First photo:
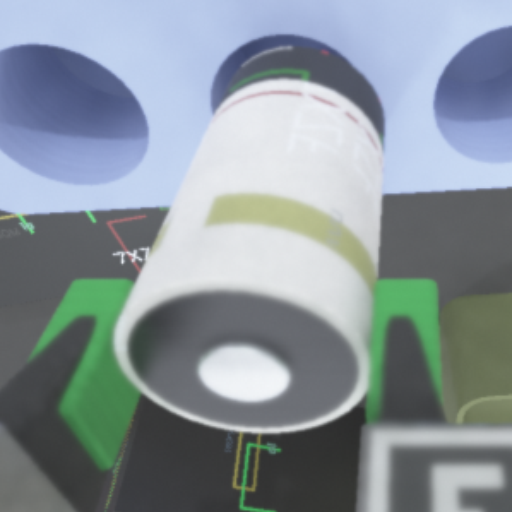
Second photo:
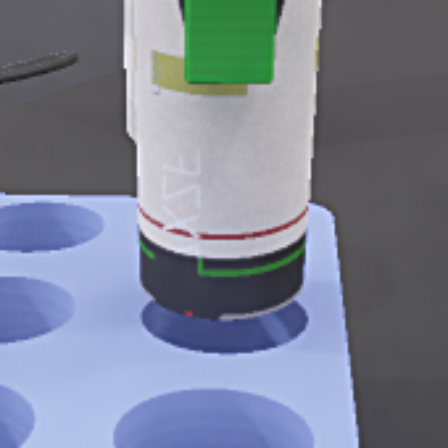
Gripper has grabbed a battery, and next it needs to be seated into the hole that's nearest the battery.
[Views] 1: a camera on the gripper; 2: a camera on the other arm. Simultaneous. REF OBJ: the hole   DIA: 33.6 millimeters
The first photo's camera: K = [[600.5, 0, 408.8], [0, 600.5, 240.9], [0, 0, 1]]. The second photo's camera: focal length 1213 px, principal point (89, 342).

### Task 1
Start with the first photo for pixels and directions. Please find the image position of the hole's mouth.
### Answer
(291, 110)

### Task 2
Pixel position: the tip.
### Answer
(305, 122)

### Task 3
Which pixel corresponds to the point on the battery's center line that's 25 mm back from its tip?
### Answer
(287, 197)

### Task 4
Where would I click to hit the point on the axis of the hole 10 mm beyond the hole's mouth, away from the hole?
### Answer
(289, 135)

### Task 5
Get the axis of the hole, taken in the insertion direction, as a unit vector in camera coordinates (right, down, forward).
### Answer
[-0.09, -0.67, 0.74]

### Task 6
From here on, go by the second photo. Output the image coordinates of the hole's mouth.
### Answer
(224, 316)

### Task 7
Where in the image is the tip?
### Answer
(221, 279)

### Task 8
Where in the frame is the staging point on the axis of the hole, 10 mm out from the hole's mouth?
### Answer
(225, 270)

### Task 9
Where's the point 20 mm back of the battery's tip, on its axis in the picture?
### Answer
(223, 189)

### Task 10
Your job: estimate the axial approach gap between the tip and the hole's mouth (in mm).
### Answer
7

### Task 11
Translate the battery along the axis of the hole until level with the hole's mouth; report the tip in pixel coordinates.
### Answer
(220, 309)

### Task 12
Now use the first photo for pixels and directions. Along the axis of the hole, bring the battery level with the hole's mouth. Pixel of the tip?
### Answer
(306, 106)

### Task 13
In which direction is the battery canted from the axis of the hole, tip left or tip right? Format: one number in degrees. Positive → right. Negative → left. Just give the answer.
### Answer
5.0

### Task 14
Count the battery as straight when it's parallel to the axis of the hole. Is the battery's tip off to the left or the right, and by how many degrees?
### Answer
The right, 5.0°

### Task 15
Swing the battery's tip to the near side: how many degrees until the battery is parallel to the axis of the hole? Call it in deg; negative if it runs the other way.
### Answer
-1.1

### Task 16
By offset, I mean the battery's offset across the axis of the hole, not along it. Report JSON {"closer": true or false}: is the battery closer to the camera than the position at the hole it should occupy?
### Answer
{"closer": true}

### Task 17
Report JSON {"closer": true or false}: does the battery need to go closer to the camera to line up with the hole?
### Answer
{"closer": false}

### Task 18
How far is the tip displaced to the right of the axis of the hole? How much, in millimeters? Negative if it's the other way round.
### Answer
3

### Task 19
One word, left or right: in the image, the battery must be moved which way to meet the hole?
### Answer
left
